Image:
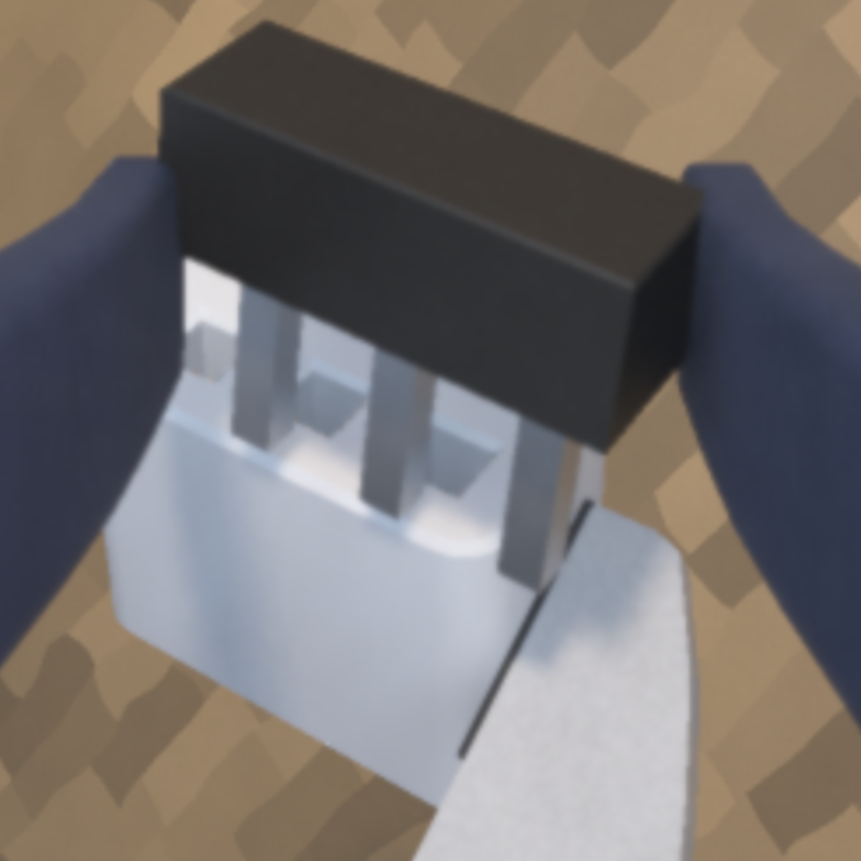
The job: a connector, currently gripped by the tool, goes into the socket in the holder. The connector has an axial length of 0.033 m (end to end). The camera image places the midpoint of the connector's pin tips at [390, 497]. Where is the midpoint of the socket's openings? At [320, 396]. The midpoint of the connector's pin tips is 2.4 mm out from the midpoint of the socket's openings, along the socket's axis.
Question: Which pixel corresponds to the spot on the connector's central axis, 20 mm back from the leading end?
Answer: [414, 287]
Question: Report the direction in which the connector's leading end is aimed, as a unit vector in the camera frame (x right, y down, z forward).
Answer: [-0.05, 0.87, 0.48]
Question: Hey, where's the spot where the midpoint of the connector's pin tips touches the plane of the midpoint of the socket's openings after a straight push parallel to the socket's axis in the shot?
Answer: [391, 520]
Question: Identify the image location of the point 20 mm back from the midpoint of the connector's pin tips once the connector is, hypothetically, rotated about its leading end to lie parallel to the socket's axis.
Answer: [386, 294]
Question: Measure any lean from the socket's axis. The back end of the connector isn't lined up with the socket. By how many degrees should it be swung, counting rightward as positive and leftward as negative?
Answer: -6°
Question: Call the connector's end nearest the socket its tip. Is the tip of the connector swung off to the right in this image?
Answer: No.
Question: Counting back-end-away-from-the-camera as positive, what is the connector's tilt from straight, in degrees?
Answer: 2 degrees
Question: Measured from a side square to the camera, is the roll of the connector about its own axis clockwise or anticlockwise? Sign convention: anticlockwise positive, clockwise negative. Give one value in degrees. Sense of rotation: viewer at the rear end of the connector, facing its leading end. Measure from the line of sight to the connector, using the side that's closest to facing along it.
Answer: -27
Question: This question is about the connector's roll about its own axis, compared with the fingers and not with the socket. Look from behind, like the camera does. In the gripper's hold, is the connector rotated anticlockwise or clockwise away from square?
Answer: It's rotated clockwise by 30 degrees.
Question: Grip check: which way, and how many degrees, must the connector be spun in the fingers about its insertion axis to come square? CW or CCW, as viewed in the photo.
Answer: CCW 30°
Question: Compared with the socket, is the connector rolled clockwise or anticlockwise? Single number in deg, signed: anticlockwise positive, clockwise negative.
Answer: 1
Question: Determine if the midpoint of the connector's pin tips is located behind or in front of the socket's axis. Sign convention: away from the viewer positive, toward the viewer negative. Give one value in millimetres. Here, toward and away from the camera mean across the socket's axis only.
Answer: -14
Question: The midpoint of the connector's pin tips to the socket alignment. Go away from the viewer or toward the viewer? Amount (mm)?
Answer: Away, 14 mm
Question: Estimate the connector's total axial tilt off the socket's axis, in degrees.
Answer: 6 degrees
